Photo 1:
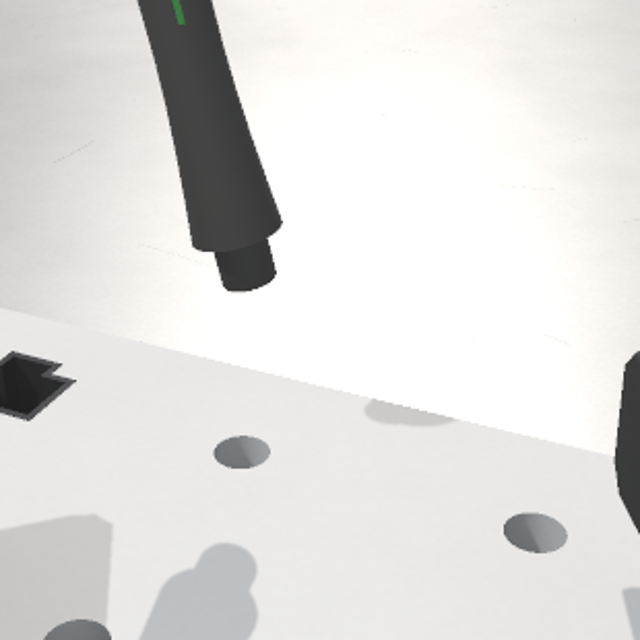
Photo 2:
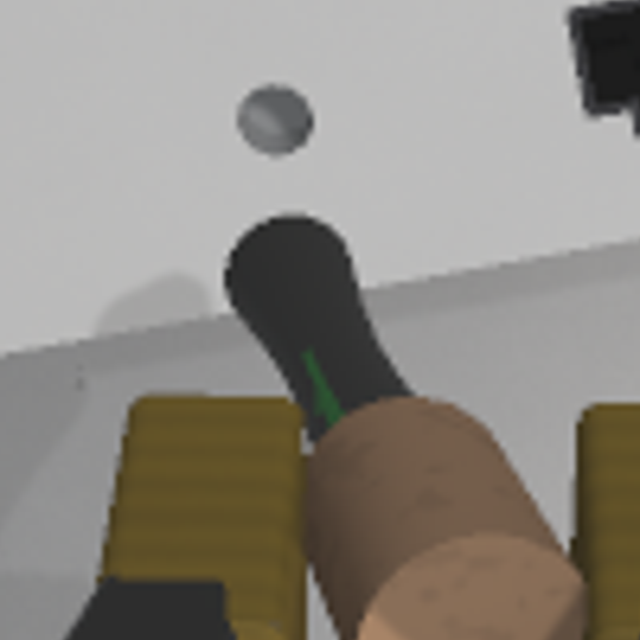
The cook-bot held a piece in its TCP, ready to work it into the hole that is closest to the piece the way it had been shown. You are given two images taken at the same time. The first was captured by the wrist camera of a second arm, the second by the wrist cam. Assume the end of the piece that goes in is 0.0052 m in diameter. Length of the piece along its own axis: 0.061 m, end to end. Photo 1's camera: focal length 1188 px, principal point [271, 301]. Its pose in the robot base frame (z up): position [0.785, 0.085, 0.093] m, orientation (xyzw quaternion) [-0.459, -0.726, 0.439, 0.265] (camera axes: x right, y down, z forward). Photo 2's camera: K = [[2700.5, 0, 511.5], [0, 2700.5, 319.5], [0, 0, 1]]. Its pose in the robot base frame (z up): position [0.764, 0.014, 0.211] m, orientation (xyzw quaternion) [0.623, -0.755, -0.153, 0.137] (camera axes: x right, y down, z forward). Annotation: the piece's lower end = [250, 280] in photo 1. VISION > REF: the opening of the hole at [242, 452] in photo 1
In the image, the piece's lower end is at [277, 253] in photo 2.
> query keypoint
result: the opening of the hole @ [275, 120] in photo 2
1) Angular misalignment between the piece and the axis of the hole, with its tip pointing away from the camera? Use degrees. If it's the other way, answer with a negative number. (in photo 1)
-5
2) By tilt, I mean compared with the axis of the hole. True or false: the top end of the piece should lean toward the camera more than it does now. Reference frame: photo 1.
True
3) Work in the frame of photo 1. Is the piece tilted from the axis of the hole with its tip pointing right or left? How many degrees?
right, 12°
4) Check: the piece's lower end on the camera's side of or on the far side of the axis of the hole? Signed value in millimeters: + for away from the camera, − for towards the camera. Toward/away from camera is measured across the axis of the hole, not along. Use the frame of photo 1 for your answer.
3.4
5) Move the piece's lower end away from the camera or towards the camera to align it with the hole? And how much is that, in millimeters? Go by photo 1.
towards, 3.4 mm
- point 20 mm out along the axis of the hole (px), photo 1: [235, 268]
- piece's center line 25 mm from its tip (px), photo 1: [178, 16]
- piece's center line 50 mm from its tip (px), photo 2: [431, 556]
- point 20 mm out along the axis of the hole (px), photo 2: [255, 222]
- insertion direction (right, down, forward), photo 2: [-0.02, -0.40, 0.92]
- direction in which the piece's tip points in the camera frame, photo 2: [-0.23, -0.33, 0.92]
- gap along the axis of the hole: 17.0 mm
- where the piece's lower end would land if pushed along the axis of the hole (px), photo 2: [292, 165]
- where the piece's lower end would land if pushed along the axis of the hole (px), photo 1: [254, 431]
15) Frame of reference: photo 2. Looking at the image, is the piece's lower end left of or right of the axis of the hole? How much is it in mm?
right, 1.8 mm
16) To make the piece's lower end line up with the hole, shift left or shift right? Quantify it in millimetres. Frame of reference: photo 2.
left, 1.8 mm
